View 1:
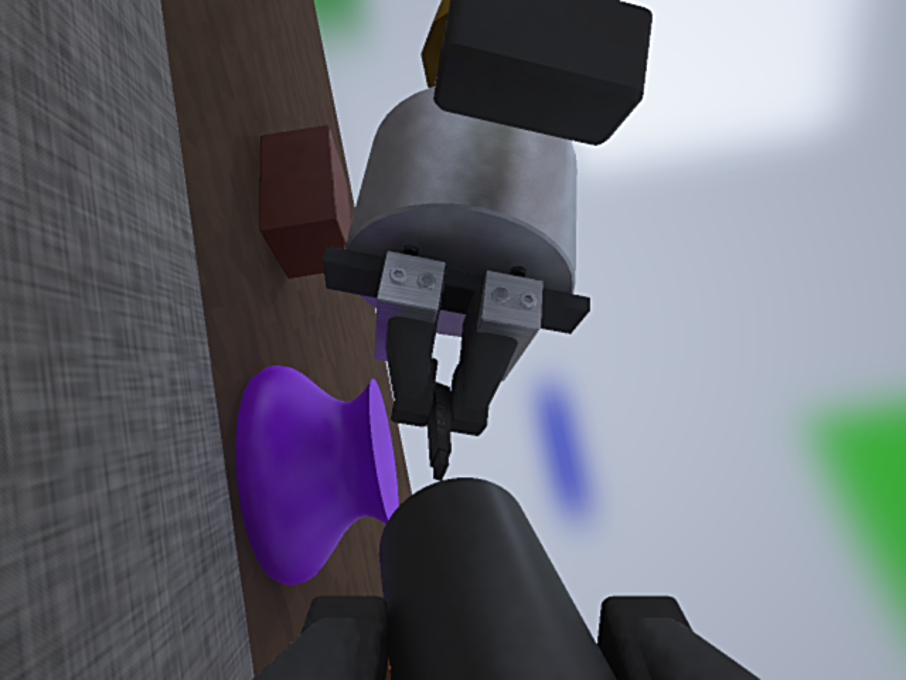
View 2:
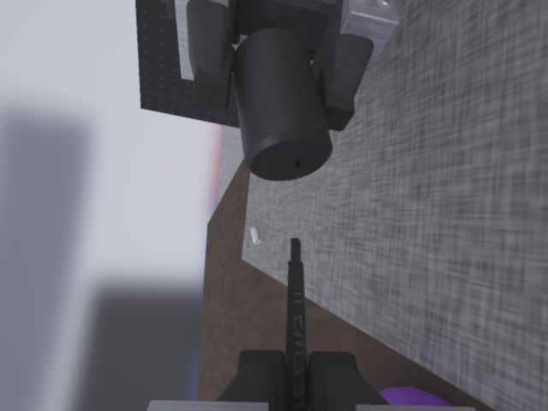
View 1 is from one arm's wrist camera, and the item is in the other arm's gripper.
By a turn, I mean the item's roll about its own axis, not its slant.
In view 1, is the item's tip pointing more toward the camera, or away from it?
toward

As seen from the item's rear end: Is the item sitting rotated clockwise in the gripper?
no

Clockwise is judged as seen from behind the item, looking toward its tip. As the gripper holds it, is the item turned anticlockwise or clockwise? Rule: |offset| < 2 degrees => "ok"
anticlockwise

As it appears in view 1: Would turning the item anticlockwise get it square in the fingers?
yes
